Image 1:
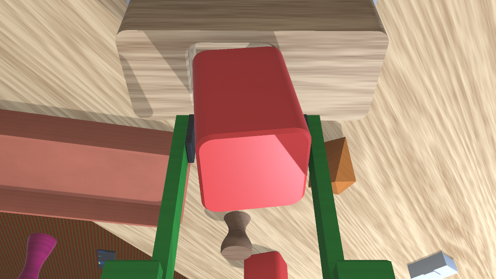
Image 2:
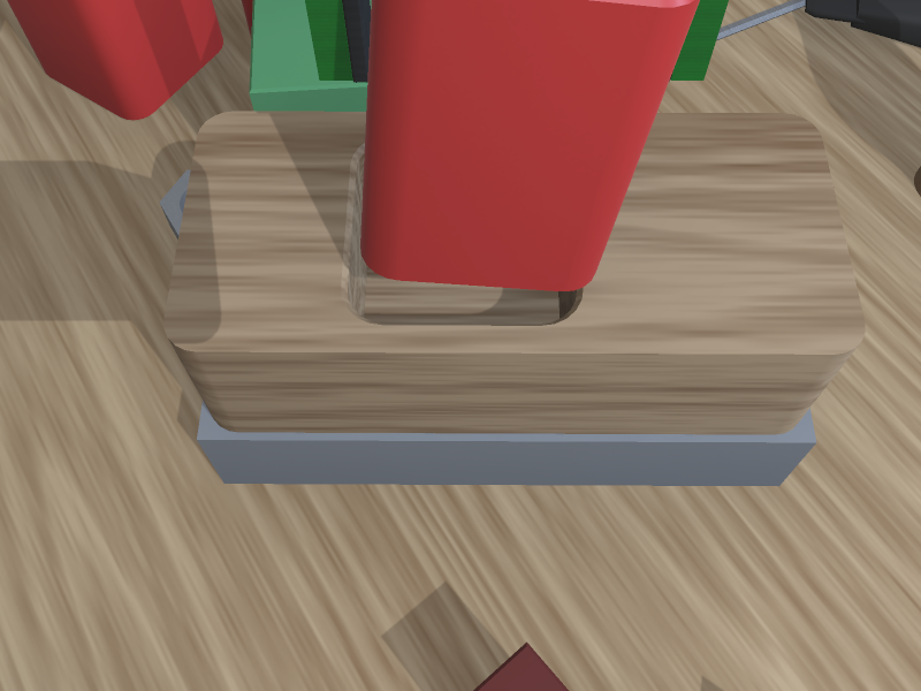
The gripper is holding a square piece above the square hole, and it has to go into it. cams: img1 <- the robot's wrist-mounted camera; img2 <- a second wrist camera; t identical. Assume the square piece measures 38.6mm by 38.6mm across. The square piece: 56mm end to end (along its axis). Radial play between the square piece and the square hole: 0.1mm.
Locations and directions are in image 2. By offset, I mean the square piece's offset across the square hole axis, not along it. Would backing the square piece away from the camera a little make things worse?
Yes
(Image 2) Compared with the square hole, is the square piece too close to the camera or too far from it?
Too far
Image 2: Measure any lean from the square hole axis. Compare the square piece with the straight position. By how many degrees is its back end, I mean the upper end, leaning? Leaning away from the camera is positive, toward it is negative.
+5°
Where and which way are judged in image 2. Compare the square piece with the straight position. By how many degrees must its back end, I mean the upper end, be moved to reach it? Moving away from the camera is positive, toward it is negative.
-5°
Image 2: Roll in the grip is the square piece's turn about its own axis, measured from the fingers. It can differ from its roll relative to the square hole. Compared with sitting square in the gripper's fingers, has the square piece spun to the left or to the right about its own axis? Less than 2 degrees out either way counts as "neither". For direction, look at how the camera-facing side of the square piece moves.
neither
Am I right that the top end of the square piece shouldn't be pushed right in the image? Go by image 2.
Yes
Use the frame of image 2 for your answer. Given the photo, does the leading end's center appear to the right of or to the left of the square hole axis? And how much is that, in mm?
3 mm right
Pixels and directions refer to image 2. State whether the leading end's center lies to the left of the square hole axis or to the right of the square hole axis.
Right
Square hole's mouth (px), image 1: [232, 80]
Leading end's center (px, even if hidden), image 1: [238, 85]
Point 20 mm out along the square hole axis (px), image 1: [231, 109]
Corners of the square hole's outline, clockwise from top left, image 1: [186, 43], [277, 44], [273, 111], [194, 111]
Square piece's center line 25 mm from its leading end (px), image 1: [244, 120]
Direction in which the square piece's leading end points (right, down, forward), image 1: [-0.12, -0.66, 0.74]
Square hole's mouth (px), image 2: [462, 224]
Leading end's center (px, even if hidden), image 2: [477, 200]
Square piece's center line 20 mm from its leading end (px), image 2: [495, 111]
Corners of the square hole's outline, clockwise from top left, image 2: [357, 138], [567, 138], [579, 320], [344, 319]
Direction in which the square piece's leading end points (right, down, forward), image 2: [-0.12, 0.55, 0.82]
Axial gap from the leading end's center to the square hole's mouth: 5 mm
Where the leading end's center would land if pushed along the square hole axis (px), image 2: [477, 219]
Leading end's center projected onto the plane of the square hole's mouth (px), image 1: [238, 78]
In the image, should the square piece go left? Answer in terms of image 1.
Yes
